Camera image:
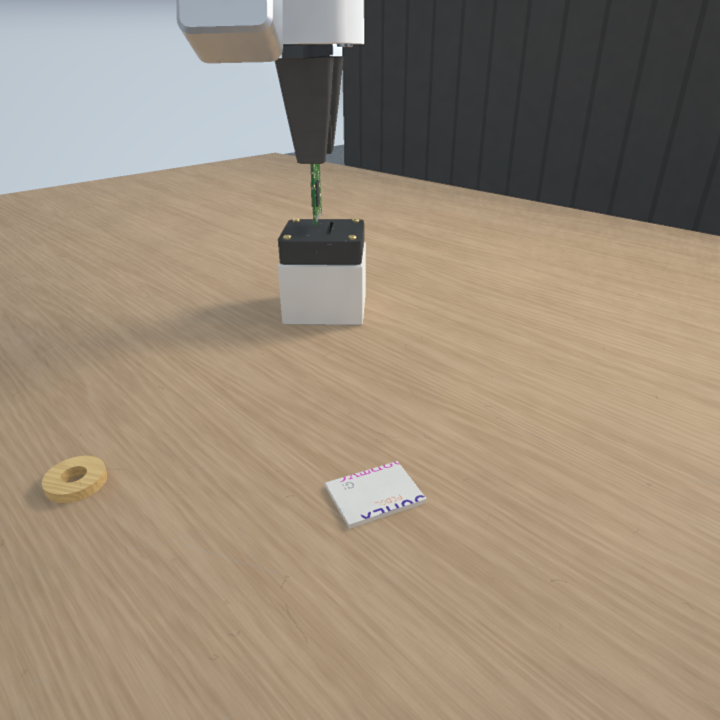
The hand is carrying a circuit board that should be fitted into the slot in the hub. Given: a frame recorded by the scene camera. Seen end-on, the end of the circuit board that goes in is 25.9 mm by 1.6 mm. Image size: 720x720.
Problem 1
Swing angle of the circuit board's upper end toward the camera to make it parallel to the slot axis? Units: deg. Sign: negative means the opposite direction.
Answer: 0.0
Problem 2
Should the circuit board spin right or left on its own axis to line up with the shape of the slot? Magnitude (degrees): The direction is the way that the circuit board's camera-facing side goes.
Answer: right, 1.9°
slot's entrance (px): (329, 227)
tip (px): (317, 219)
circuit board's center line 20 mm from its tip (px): (316, 186)
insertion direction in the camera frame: [0.01, 0.87, 0.50]
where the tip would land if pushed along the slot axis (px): (318, 228)
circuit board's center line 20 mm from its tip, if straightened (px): (316, 186)
